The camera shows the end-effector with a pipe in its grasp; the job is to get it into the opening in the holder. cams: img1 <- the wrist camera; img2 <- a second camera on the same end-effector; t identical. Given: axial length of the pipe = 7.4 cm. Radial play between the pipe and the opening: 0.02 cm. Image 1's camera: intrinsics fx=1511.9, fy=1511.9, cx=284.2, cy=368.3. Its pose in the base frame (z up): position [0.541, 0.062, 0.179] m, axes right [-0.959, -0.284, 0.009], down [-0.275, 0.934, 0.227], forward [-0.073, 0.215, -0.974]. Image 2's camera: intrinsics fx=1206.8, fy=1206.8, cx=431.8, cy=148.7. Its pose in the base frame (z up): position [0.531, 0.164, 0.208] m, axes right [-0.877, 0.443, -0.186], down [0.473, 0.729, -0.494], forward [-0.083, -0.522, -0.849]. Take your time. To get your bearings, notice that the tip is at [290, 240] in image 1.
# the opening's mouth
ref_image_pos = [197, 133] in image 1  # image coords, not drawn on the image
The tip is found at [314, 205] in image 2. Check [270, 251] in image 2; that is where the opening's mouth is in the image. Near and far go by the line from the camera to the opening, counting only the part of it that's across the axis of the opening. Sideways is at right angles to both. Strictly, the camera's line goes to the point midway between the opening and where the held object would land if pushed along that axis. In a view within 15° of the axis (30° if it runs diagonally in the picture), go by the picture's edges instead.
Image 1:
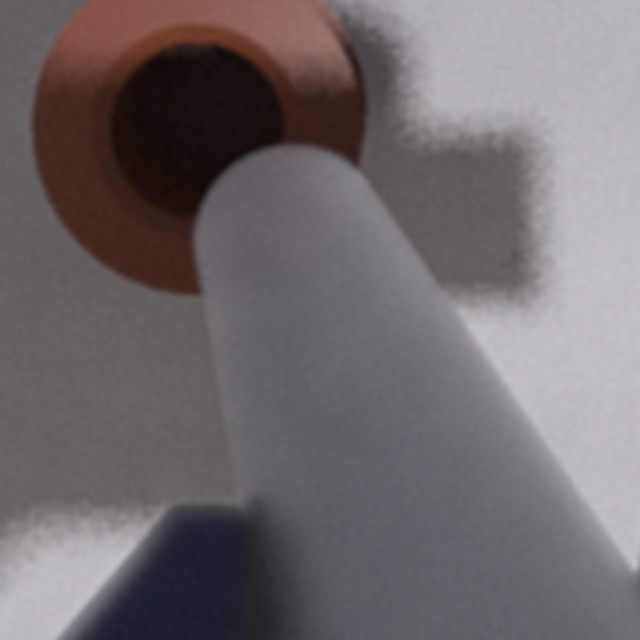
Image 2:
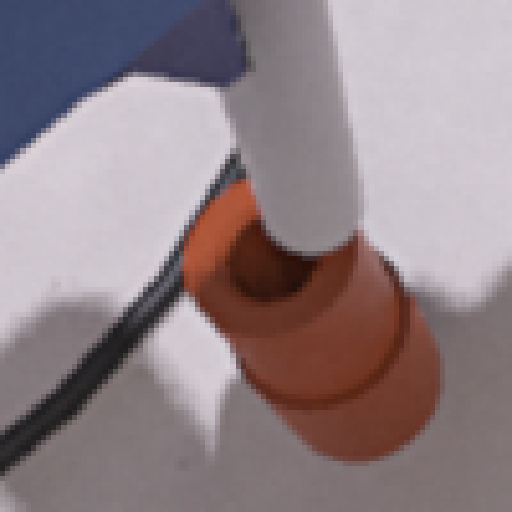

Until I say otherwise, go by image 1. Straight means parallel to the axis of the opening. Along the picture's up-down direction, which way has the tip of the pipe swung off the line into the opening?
Upward
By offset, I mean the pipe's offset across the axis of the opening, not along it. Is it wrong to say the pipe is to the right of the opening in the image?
No
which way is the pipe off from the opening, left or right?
right
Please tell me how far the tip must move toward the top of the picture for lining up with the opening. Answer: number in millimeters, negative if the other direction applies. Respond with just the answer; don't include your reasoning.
+6.8
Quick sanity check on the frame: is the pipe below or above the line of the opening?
Below
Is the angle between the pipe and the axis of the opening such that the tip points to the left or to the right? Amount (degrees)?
5 degrees left
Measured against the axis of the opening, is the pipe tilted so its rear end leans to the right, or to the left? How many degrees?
5 degrees right
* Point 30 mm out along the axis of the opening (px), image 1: [174, 170]
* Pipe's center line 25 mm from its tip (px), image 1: [337, 354]
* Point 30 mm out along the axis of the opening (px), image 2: [197, 149]
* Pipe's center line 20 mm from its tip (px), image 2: [293, 131]
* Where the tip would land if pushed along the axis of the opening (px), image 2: [337, 245]
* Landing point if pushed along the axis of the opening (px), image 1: [288, 217]
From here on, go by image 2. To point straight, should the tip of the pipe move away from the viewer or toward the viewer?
toward
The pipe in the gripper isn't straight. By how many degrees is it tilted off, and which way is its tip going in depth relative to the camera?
6°, tip away from the camera
